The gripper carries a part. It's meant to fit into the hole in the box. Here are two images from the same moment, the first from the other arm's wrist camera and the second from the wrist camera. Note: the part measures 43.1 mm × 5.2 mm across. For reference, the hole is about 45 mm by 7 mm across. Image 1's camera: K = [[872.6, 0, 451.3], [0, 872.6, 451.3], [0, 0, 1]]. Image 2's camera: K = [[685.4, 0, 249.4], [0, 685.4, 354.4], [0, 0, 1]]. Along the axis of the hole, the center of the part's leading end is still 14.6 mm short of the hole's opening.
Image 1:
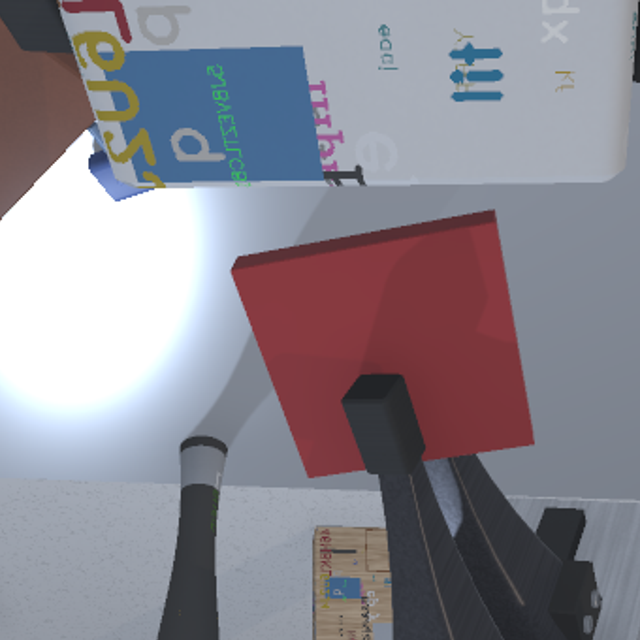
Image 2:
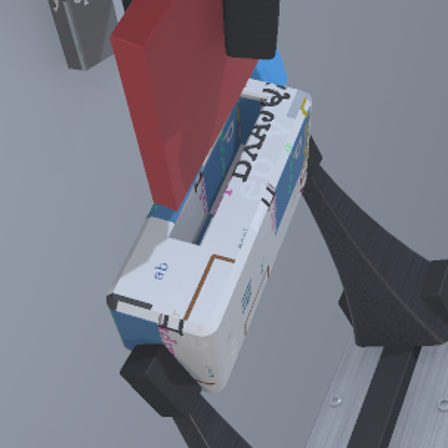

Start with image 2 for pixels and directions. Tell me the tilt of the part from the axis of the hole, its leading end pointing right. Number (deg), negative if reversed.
0
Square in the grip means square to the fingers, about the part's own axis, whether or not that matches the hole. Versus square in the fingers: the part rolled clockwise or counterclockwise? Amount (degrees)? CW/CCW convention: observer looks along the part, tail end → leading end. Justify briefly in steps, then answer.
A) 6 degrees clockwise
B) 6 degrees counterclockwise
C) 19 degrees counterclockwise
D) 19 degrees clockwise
Across its leading end, its midline runs from (200,117) to (223,126)
Square in the fingers, that would run from (199,121) to (224,122)
So it's rolled about 19° clockwise
Answer: D
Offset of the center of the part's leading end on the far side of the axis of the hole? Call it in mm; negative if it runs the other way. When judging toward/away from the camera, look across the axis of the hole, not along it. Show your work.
Image 2: leading end at (212,122), hole at (220,162)
Image 1: leading end at (361,239), hole at (331,150)
Let g be the gap along the axis, d the offset away from image 2's camera, and s the offset to the right in image 2
s ≈ -0.9 mm
In image 2 it looks 8.1 mm out along the axis: 0.68 g + 0.73 d = 8.1
In image 1 it looks 13.8 mm out along the axis: 0.93 g - 0.23 d + 0.29 s = 13.8
Solving: g = 14.5 mm, d = -2.4 mm
Answer: -2.4
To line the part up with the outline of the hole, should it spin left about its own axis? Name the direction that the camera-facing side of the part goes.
No
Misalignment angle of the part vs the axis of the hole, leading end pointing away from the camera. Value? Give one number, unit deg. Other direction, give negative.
9
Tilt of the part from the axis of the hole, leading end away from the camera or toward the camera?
Away
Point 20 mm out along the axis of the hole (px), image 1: (350,269)
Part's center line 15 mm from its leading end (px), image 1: (384,321)
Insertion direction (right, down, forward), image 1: [-0.06, -0.75, -0.66]
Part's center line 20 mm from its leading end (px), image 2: (205,50)
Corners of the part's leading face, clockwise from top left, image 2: (243,39), (266,47), (177,212), (153,202)
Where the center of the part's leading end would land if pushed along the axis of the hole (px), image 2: (216,171)
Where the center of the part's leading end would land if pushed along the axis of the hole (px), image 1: (349,150)
